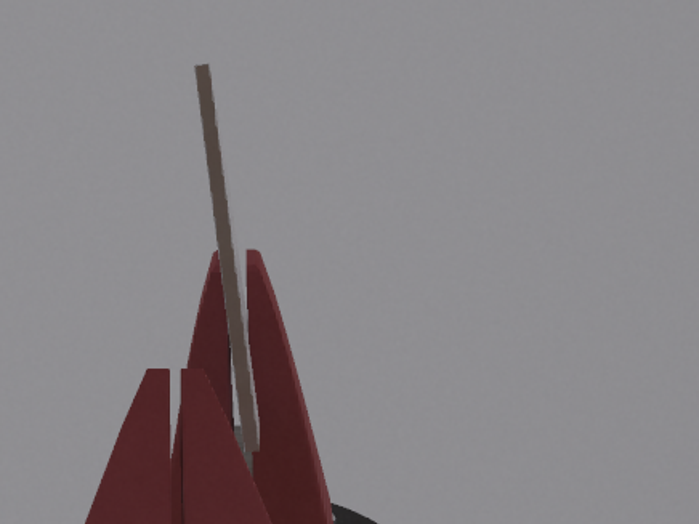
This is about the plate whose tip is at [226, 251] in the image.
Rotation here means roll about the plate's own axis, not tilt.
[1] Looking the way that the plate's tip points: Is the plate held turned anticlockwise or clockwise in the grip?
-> Clockwise

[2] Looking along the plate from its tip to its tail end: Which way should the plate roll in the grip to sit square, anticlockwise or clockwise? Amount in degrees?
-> 6° clockwise

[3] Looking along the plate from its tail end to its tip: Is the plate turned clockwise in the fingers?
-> Yes

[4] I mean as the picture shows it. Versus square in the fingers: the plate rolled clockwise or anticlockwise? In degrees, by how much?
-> 6° anticlockwise
